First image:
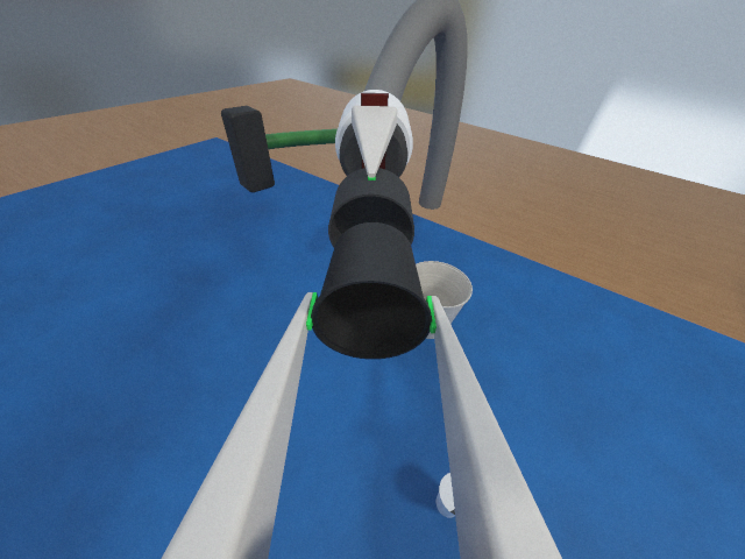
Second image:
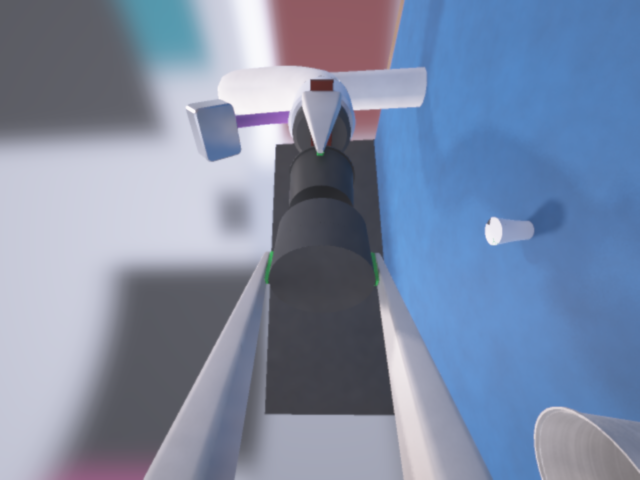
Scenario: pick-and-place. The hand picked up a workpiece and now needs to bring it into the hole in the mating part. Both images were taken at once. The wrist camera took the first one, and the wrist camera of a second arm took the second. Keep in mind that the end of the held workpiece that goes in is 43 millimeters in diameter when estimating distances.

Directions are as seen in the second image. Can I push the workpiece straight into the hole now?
Yes. It's lined up and straight, so slide it straight in.
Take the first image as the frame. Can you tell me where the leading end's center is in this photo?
(373,256)
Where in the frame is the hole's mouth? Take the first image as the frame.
(371,233)
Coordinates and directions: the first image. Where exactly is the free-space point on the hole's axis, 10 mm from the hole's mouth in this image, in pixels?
(370,243)
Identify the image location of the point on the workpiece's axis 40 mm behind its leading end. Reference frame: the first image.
(371,310)
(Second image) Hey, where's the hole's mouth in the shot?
(322,235)
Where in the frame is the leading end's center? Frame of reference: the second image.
(321,213)
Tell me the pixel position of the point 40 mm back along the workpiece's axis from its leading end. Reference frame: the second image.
(321,182)
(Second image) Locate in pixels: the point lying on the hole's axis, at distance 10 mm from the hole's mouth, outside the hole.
(322,224)
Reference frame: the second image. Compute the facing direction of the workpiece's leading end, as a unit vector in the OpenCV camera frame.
[-0.02, 0.67, -0.74]
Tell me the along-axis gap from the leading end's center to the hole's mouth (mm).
23 mm
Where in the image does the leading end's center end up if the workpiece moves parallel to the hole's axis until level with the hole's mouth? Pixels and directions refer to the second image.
(320,236)
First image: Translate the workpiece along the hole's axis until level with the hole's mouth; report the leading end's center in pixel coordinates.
(373,232)
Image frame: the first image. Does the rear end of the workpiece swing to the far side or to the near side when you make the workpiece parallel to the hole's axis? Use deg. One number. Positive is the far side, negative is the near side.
0
